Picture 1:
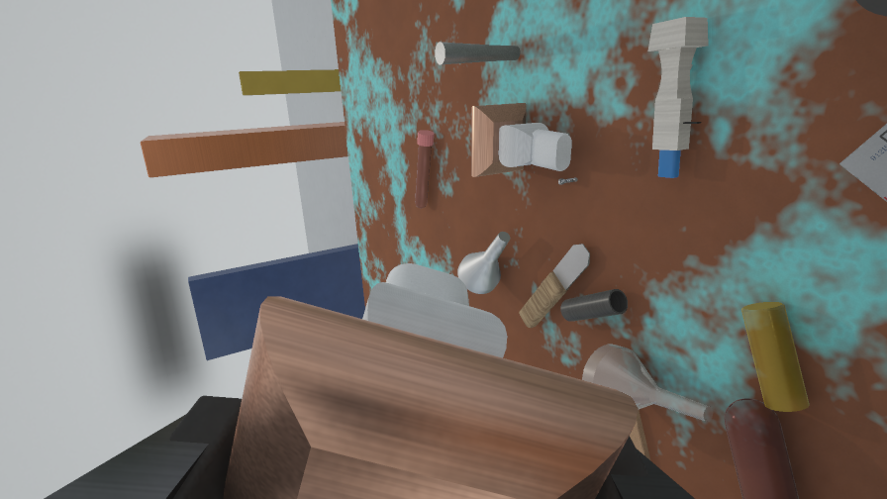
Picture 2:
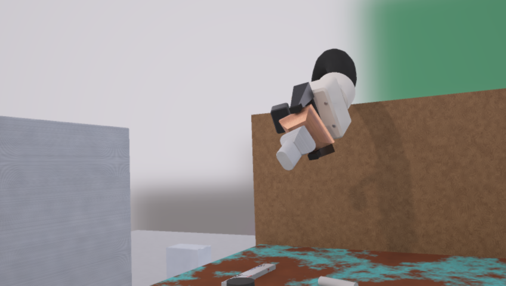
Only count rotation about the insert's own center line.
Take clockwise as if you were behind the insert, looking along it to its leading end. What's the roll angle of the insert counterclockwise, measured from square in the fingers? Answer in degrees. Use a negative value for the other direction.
-12
